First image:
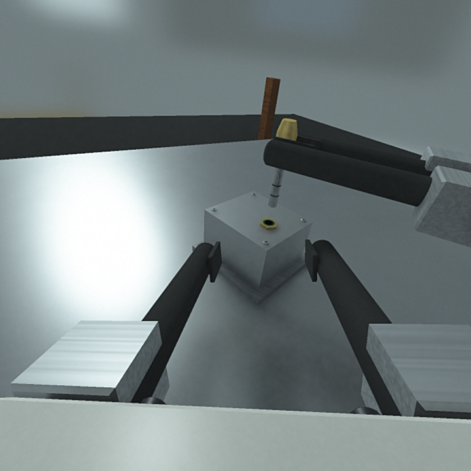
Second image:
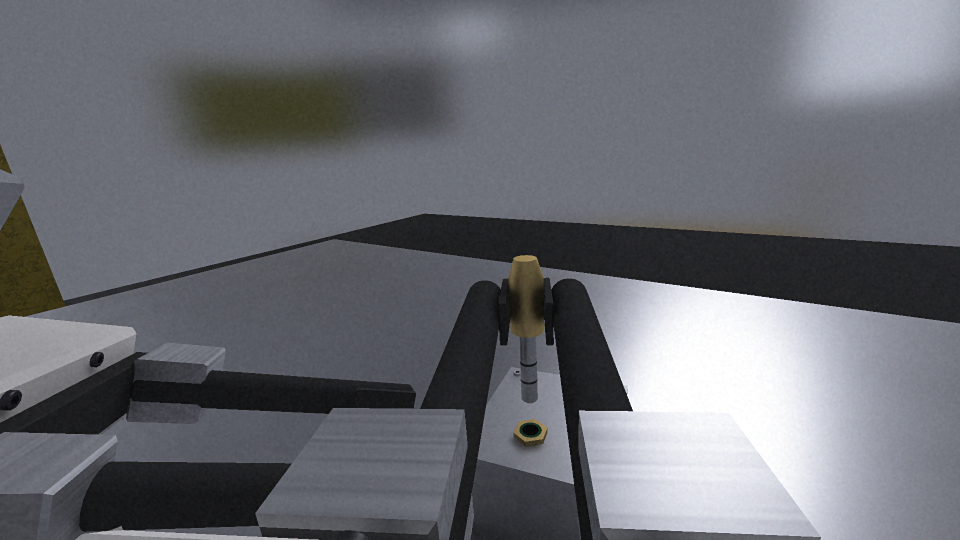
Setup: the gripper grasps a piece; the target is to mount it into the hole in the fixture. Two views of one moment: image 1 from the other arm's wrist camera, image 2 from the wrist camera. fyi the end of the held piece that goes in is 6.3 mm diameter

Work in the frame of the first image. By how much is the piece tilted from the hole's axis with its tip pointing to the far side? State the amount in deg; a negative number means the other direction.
0

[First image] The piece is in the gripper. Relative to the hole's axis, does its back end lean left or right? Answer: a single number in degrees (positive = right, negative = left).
0

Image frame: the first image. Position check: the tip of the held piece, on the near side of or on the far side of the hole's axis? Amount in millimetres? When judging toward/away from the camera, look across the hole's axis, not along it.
0 mm

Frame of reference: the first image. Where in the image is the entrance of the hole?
(268, 222)

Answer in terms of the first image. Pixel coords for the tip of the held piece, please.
(272, 206)

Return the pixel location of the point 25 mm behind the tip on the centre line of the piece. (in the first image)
(279, 172)

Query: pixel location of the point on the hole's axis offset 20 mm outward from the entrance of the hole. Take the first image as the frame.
(273, 198)

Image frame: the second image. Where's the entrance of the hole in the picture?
(530, 429)

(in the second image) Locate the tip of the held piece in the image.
(529, 400)

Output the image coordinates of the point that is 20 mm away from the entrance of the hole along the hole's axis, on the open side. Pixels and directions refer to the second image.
(529, 386)

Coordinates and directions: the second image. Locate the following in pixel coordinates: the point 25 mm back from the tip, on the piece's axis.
(527, 342)

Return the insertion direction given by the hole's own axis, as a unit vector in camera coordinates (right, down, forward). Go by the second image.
[0.06, 0.95, 0.30]

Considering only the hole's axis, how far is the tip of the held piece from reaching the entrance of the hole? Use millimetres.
14 mm

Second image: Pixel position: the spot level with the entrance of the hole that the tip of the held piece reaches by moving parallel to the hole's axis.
(530, 429)

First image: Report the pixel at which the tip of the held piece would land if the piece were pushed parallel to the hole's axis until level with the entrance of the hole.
(268, 222)
